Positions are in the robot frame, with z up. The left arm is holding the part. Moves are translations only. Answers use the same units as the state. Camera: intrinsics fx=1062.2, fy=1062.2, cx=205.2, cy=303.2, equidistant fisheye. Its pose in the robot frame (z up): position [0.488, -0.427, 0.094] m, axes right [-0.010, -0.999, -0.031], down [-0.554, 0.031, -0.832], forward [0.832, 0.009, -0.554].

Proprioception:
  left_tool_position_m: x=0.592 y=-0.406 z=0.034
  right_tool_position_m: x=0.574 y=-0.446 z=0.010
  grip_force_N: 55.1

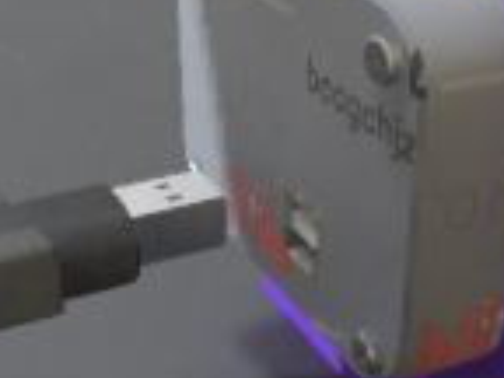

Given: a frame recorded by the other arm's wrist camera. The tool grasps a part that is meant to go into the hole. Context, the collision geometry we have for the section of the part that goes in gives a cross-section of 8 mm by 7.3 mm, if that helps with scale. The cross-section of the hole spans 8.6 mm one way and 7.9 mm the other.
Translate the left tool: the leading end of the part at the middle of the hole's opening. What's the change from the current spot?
x=-0.006 y=-0.010 z=0.000
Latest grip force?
55.1 N
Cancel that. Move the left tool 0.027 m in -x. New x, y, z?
x=0.565 y=-0.406 z=0.034
